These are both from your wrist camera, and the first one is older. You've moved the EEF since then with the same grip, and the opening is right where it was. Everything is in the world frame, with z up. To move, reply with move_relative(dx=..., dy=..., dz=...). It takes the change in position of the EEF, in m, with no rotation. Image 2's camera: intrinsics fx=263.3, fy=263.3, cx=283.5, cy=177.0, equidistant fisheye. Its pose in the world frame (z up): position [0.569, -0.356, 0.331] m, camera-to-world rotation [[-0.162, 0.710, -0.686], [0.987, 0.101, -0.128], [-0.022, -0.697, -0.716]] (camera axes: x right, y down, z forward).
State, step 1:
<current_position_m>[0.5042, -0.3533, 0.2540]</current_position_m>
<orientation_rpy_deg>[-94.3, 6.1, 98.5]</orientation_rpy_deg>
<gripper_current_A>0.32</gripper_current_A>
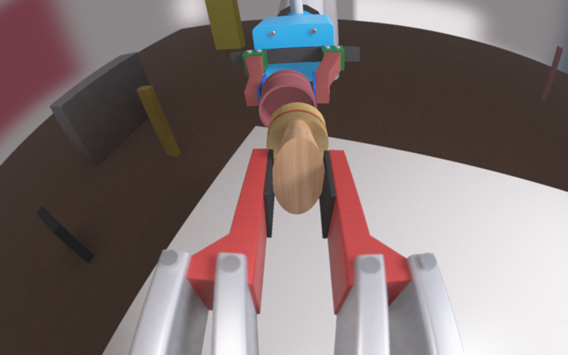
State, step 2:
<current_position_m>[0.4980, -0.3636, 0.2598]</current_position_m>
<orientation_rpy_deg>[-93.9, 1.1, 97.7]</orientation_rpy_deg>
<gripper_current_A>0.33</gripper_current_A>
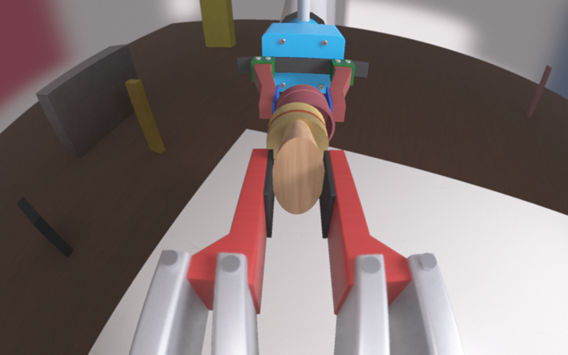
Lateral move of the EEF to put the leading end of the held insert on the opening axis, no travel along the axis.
move_relative(dx=-0.0007, dy=0.0048, dz=-0.0045)

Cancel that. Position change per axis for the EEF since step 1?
[-0.0062, -0.0103, 0.0058]
